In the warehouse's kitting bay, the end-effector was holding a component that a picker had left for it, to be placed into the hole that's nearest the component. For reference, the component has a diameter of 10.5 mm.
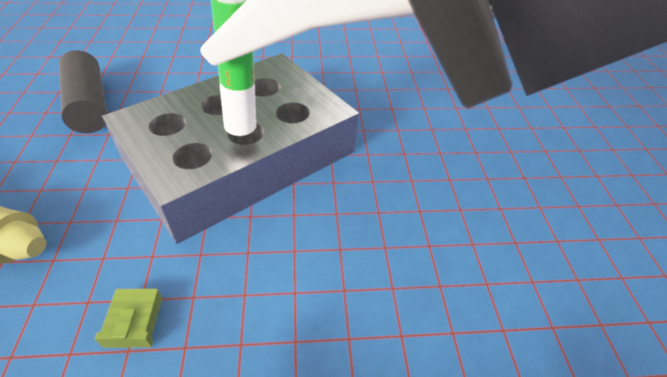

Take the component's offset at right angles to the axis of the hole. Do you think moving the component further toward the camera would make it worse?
Yes
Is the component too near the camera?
Yes
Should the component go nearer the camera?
No
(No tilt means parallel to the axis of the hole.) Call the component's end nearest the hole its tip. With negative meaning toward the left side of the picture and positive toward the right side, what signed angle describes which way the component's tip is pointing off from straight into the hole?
-4°
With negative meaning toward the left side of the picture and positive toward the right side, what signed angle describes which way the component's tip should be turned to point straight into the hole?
+4°
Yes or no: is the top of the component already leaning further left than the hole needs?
no
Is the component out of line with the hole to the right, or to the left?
left
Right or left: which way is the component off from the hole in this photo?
It's off to the left.
